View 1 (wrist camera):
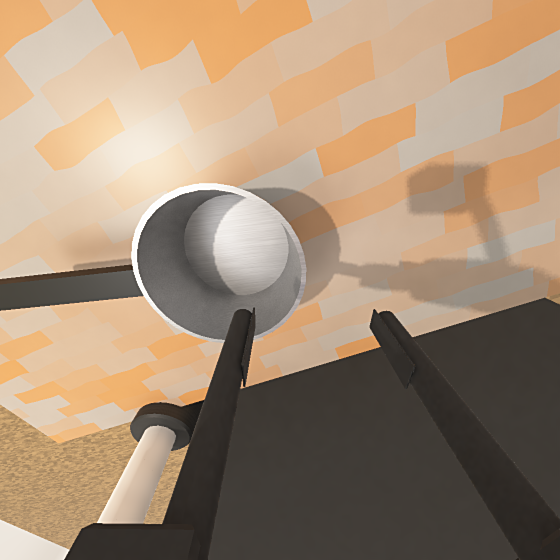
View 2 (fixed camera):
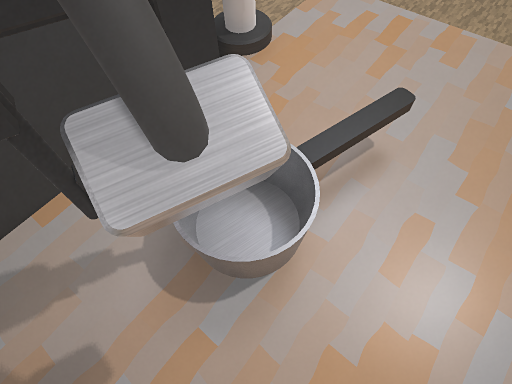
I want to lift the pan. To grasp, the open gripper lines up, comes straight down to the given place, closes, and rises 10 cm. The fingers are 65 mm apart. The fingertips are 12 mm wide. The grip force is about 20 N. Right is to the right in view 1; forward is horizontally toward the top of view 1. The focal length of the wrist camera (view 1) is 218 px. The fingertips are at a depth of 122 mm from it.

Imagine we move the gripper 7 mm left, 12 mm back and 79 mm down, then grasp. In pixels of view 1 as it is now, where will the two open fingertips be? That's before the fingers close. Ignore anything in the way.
(257, 277) and (328, 278)

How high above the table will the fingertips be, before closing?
29 mm

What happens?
It swings in the fingers, since they grip too far from its center of mass.

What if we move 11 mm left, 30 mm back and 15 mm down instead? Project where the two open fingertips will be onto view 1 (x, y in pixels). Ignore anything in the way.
(243, 339) and (339, 341)

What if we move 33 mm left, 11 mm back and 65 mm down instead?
(225, 282) and (301, 283)
